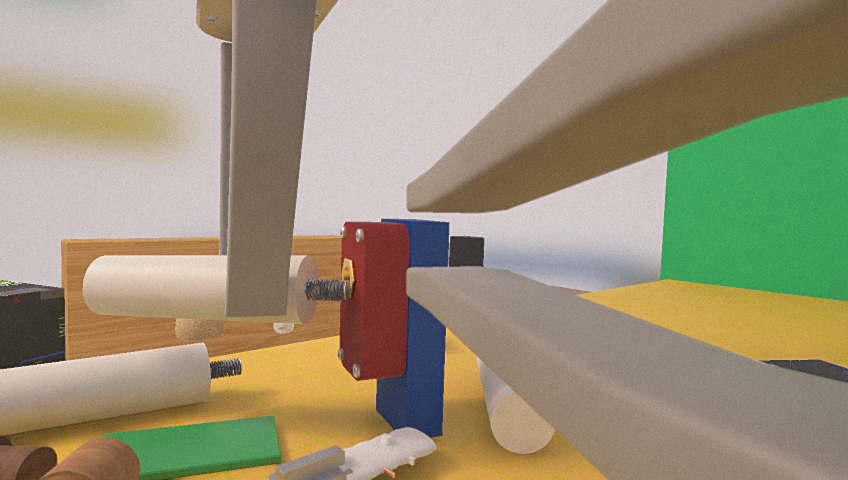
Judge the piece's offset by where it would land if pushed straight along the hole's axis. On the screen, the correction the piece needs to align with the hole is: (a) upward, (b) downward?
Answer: (a) upward
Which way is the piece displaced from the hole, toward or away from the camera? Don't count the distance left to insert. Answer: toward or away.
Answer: toward
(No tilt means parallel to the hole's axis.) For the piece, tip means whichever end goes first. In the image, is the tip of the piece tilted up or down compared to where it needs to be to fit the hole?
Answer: down
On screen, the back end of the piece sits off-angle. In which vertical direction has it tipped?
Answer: Up
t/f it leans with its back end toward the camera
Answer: false
